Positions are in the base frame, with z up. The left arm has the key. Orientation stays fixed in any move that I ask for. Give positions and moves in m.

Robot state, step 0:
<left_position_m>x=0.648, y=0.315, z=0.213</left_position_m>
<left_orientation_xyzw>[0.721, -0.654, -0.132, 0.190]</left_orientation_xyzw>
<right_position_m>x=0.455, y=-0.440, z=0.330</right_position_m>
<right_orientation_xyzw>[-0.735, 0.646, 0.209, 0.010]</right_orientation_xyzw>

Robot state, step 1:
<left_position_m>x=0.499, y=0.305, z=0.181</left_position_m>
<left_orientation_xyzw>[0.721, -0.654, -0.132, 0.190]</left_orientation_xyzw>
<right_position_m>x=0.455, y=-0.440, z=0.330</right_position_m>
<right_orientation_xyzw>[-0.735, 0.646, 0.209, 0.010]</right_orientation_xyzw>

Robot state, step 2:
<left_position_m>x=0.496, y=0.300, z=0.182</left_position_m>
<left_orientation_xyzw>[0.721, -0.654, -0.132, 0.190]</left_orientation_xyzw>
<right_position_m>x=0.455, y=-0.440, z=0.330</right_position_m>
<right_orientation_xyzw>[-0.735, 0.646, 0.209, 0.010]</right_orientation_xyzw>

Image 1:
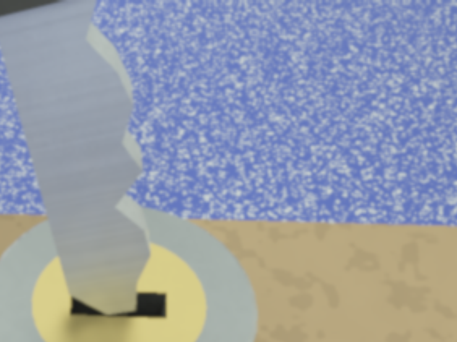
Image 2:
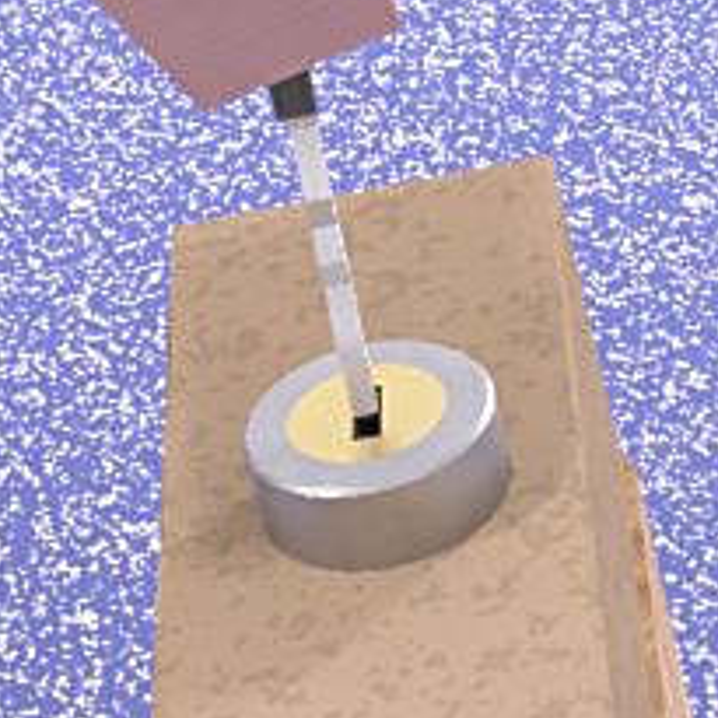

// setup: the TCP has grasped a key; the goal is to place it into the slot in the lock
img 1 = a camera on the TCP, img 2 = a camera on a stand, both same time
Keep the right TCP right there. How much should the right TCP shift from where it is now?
x=0.000, y=0.000, z=0.000

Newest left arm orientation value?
[0.721, -0.654, -0.132, 0.190]

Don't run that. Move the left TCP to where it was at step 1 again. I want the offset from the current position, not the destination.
x=0.003, y=0.005, z=-0.001
